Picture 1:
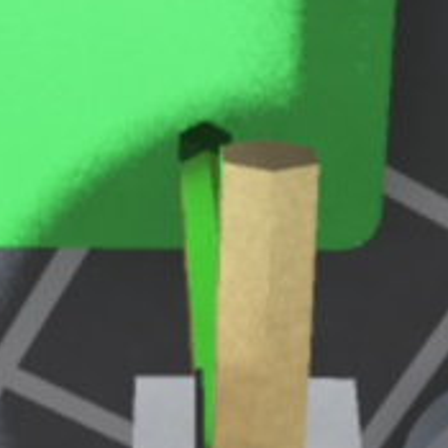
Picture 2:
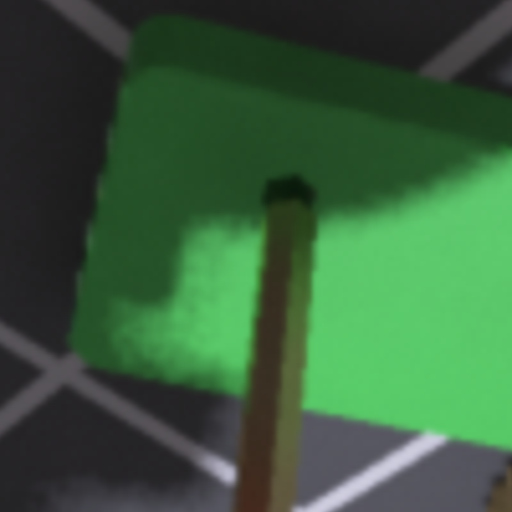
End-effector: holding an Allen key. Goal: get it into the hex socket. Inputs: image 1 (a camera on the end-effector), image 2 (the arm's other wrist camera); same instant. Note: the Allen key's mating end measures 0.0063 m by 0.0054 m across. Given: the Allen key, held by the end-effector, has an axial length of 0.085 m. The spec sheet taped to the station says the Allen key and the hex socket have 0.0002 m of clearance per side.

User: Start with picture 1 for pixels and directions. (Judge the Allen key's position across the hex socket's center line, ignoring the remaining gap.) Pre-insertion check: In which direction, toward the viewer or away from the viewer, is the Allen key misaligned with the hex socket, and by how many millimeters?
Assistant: Away from the viewer, 1.3 mm
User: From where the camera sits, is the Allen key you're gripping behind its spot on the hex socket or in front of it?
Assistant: Behind
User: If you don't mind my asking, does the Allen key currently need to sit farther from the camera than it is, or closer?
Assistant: closer
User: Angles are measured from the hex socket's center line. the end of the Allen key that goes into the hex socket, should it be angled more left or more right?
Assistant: right
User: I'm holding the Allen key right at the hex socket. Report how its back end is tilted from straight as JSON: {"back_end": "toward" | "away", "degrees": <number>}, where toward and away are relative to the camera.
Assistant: {"back_end": "toward", "degrees": 5}
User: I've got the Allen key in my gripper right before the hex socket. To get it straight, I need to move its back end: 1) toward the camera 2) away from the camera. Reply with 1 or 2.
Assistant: 2
